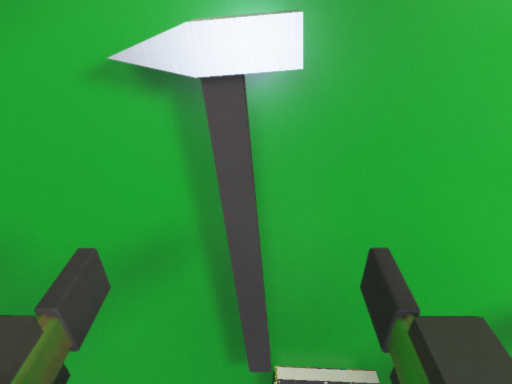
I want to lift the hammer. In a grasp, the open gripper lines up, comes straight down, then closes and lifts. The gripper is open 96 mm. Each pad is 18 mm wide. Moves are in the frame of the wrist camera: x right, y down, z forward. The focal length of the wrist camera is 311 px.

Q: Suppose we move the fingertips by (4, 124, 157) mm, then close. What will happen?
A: It swings in the fingers, since they grip too far from its center of mass.

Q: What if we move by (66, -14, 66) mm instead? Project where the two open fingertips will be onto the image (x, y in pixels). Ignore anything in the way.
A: (273, 217) and (438, 216)

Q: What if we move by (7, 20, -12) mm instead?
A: (108, 336) and (399, 337)

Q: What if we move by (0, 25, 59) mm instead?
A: (155, 287) and (327, 287)

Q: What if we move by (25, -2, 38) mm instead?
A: (191, 246) and (387, 246)
